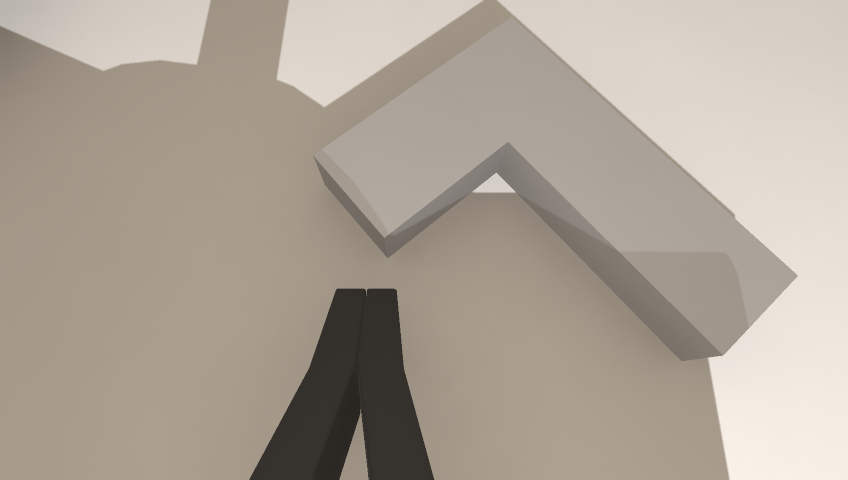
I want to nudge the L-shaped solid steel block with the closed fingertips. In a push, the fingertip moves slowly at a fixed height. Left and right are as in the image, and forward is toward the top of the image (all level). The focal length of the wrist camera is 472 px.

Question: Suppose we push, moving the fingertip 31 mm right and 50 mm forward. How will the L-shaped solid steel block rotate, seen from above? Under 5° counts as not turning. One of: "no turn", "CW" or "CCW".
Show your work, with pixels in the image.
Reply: The push goes from [367, 313] to [491, 123].
In the image, it goes mostly up.
The center of mass is at [539, 176].
The push's line passes left of the center of mass.
Pushing up, left of the center of mass, turns it clockwise.
Answer: CW

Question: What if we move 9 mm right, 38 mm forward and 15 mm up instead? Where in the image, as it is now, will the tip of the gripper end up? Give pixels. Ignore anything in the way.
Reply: [407, 133]

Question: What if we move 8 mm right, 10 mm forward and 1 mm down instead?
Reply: [401, 273]

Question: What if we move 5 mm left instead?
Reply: [346, 313]

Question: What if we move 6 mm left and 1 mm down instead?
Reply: [343, 314]
